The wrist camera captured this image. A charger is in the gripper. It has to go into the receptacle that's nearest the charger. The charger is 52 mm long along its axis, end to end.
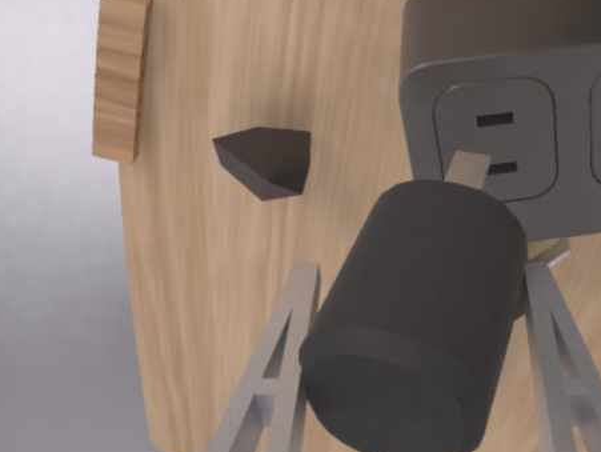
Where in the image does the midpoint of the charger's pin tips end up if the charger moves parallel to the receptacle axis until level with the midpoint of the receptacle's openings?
(466, 120)
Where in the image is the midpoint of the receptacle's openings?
(497, 144)
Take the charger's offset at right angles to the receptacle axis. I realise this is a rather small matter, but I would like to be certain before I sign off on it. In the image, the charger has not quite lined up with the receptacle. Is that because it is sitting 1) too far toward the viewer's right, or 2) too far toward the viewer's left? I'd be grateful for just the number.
2
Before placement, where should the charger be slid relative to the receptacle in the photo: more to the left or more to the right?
It should be slid more to the right.
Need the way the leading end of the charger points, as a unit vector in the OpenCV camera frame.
[0.27, -0.53, 0.80]
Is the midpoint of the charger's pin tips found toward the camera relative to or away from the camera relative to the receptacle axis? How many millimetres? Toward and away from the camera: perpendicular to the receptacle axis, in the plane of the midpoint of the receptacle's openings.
7 mm toward
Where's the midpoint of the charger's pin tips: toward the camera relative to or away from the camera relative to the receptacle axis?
toward
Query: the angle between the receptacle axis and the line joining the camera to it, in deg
34
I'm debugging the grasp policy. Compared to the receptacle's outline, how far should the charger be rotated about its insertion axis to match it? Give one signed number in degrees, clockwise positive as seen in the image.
-8°
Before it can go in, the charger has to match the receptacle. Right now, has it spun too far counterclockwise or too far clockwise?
clockwise
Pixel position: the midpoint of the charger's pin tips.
(472, 183)
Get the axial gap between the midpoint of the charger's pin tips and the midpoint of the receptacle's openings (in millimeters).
22
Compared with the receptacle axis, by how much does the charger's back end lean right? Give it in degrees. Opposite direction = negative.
-16
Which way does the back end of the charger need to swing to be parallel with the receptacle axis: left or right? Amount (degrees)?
16° right
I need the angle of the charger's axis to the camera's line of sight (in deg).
40
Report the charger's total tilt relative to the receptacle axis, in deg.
16
